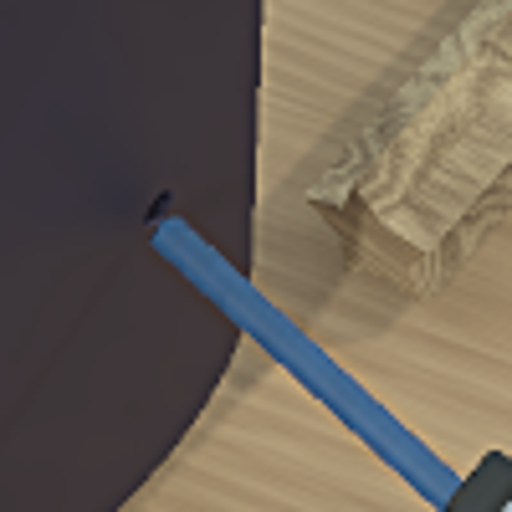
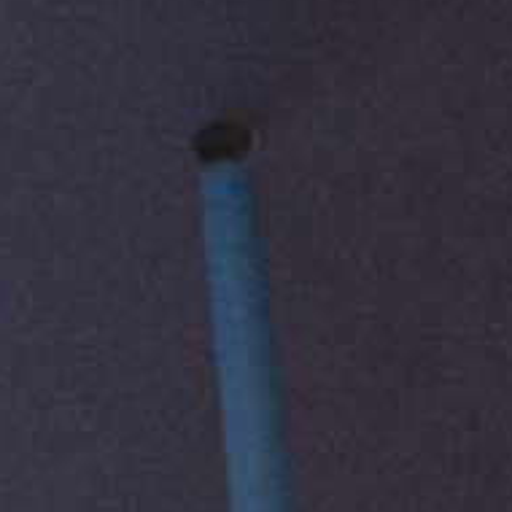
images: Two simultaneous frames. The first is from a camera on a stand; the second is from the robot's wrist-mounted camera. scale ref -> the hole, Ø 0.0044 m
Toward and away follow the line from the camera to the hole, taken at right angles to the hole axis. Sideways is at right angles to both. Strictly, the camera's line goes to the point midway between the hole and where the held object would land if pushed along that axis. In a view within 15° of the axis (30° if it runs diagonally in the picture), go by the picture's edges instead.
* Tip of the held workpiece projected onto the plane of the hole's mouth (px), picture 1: (149, 218)

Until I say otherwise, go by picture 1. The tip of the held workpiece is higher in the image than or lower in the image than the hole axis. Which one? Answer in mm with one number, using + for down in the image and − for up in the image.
1.4

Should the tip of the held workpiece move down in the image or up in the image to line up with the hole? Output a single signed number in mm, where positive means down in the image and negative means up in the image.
-1.4
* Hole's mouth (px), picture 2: (225, 146)
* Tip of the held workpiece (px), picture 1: (162, 228)
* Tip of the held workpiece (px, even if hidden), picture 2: (227, 176)
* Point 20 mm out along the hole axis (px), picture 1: (300, 317)

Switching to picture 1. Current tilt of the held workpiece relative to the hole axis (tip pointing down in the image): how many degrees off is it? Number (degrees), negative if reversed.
-5.0
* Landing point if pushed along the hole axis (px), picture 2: (227, 161)
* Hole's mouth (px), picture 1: (158, 208)

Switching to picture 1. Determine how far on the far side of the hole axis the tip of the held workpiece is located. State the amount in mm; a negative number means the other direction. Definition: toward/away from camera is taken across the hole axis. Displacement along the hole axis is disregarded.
-0.5
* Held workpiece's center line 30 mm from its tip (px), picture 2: (262, 487)
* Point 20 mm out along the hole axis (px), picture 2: (227, 328)
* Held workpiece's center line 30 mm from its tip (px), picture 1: (363, 415)
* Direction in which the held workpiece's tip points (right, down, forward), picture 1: [-0.71, -0.58, 0.39]

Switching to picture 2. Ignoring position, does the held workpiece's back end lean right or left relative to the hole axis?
Right

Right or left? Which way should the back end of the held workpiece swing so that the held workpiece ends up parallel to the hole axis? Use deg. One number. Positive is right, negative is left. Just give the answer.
-4.0

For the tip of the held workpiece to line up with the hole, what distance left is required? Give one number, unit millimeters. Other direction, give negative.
0.1

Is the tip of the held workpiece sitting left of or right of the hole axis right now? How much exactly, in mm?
Right, 0.1 mm

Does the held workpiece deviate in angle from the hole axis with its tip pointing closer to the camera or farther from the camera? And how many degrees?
Closer, 3.6 degrees

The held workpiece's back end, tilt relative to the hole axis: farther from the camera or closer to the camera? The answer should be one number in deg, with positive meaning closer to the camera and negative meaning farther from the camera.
-3.6
